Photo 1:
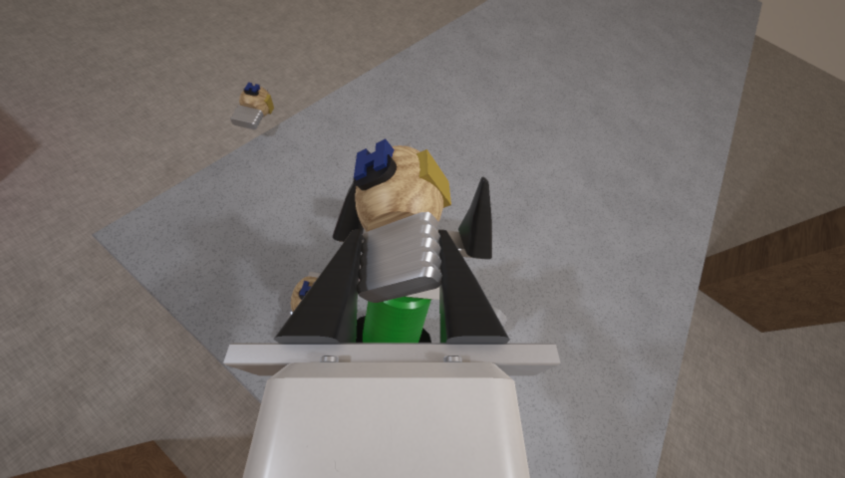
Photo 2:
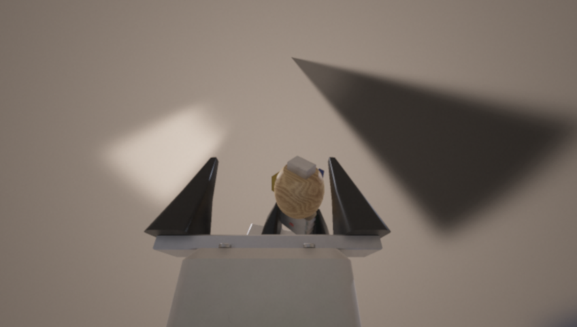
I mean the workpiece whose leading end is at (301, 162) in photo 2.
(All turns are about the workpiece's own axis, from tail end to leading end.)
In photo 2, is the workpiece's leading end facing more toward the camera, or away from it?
toward

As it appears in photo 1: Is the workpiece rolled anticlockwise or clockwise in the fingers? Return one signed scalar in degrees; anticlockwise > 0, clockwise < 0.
+29

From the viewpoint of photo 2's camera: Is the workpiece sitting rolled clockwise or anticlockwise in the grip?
clockwise
